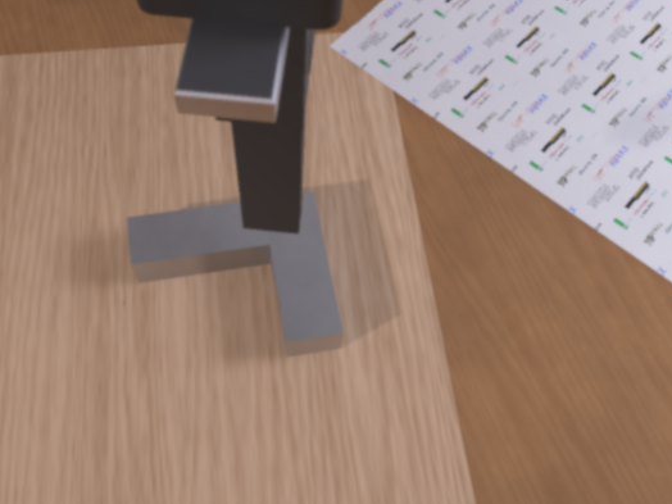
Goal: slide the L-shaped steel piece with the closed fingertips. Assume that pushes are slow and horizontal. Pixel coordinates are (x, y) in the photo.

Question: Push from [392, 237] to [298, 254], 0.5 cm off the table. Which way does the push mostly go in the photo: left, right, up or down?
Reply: left

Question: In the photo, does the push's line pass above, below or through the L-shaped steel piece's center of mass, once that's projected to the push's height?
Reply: Through it

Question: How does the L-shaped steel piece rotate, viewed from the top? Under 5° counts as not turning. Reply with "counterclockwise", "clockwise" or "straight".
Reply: straight
